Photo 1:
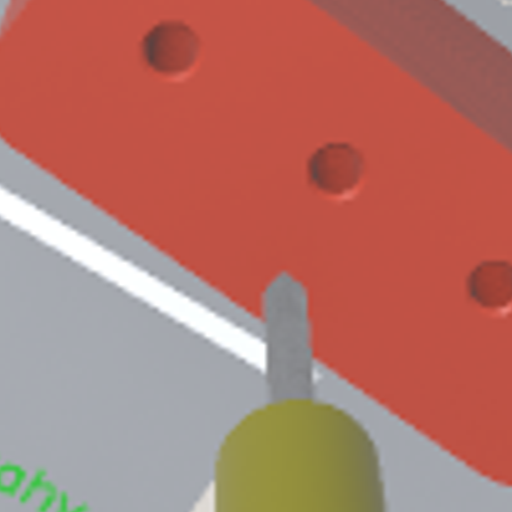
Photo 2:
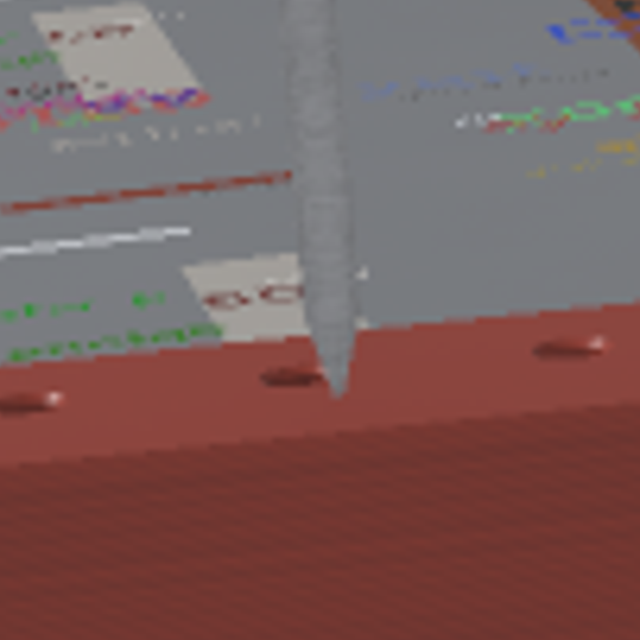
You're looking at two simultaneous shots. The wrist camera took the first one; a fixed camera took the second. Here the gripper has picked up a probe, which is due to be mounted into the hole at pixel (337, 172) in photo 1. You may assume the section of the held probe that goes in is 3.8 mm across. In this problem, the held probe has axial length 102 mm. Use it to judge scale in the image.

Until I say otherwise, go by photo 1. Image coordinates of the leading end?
[283, 275]
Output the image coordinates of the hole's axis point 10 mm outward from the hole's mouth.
[342, 209]
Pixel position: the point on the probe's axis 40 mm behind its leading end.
[297, 472]
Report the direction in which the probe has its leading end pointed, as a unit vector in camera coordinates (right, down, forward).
[-0.09, -0.45, 0.89]
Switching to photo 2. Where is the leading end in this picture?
[338, 396]
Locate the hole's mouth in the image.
[299, 375]
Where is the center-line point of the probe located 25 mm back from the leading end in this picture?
[308, 22]
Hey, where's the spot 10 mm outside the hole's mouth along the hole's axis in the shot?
[286, 231]
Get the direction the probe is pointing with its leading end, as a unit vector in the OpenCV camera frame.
[0.09, 0.97, 0.24]
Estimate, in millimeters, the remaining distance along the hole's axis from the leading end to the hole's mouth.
1 mm
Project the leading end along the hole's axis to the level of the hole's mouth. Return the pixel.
[339, 411]
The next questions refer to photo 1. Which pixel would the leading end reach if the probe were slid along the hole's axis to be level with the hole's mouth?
[283, 270]
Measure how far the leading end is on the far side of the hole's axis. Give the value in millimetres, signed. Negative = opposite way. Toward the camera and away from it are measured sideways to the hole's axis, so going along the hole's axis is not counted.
9
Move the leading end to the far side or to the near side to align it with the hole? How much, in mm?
near side, 9 mm
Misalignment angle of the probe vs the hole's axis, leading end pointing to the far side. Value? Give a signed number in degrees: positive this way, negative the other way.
0
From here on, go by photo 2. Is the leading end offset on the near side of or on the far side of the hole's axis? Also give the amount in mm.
near side, 10 mm
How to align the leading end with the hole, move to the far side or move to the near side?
far side
